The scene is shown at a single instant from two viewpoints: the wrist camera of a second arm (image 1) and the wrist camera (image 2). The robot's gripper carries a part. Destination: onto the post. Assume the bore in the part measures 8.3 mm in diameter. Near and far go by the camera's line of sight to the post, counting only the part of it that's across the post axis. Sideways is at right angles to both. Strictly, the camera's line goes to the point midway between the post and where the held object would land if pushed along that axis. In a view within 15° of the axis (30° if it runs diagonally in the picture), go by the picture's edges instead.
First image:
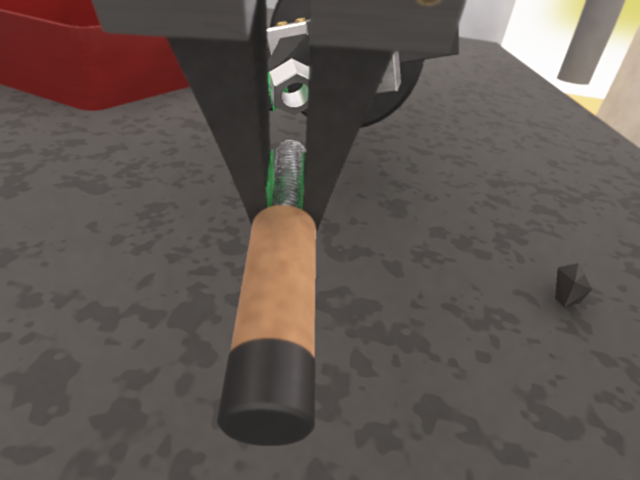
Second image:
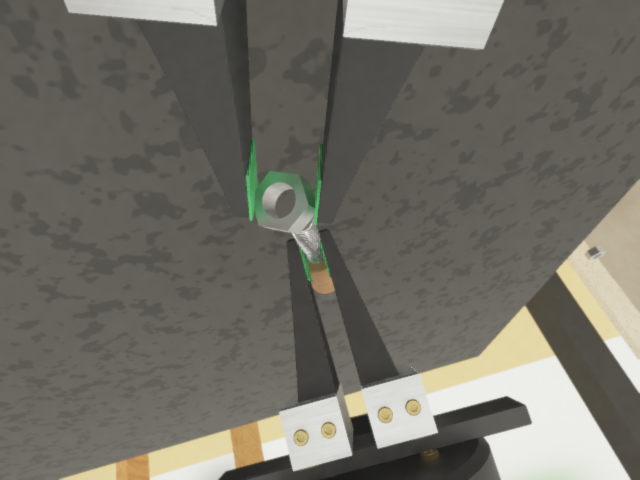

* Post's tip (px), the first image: [291, 152]
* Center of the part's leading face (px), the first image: [295, 95]
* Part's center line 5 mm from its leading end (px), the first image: [292, 84]
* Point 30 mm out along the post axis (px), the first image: [296, 100]
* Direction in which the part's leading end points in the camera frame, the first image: [0.25, 0.80, -0.55]
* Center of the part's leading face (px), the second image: [290, 205]
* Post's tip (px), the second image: [300, 220]
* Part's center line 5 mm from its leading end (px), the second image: [282, 201]
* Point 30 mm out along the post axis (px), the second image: [276, 167]
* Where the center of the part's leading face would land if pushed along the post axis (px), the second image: [305, 238]
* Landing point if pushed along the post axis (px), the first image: [292, 132]
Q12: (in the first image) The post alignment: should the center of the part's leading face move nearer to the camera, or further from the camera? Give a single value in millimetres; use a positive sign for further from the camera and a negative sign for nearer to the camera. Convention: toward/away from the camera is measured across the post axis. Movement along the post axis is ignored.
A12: +5.9
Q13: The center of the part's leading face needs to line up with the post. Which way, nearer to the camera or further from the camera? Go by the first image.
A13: Further
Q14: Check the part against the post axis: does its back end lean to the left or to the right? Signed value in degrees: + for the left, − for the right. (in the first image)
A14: +16
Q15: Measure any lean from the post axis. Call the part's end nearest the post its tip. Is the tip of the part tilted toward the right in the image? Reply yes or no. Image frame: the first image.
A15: yes
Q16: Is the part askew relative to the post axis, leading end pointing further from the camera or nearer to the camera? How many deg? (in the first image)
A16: 10° further
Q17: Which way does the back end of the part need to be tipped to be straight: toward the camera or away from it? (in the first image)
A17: The back end needs to be tipped away from the camera.
